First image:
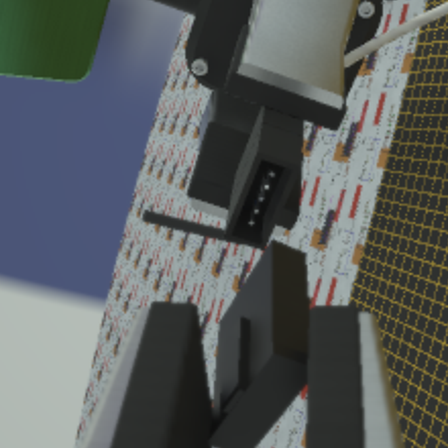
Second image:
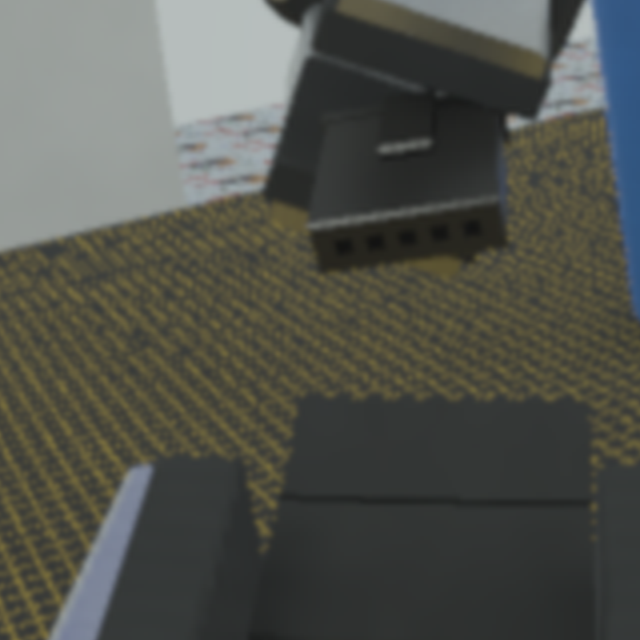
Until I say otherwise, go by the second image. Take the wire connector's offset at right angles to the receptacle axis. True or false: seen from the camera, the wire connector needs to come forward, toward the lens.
True

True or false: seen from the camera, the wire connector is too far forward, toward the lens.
False

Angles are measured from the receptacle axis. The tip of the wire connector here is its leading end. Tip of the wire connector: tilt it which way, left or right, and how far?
2.8° to the left

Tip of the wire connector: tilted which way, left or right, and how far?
2.8° to the right

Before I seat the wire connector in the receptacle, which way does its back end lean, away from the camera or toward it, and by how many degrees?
Away from the camera, by 3.1 degrees.

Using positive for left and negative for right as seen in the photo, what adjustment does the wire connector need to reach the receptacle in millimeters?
-5.5 mm
